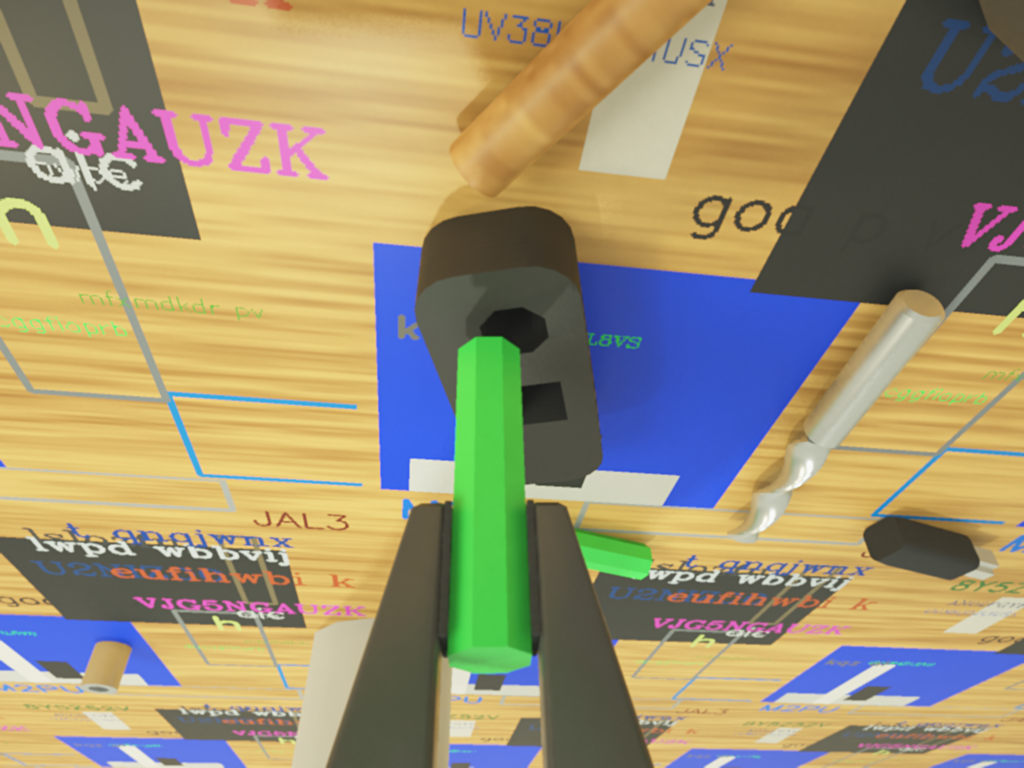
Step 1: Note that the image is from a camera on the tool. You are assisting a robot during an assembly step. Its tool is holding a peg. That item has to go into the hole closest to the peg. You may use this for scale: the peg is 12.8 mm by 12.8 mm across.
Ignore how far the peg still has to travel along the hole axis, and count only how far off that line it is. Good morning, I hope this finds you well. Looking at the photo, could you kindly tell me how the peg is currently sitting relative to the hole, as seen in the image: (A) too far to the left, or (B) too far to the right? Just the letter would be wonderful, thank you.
A

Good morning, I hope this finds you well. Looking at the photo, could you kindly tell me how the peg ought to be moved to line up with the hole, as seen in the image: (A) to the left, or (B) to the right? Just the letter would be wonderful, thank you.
B

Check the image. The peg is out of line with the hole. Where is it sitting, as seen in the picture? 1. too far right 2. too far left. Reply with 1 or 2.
2

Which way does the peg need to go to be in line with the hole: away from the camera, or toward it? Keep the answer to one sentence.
It needs to go toward the camera.
